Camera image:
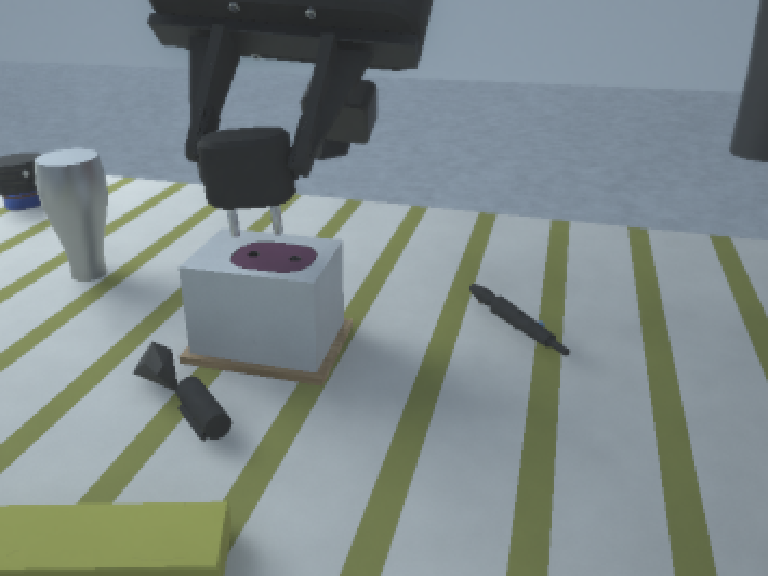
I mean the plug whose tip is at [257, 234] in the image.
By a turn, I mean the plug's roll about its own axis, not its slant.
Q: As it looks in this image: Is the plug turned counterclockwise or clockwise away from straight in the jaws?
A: Counterclockwise
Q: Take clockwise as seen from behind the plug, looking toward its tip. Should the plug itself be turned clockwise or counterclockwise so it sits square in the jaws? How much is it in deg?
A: Clockwise, 13 degrees
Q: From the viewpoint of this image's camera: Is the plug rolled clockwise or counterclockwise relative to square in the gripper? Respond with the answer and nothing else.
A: Counterclockwise
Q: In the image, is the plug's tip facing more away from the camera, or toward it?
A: Away
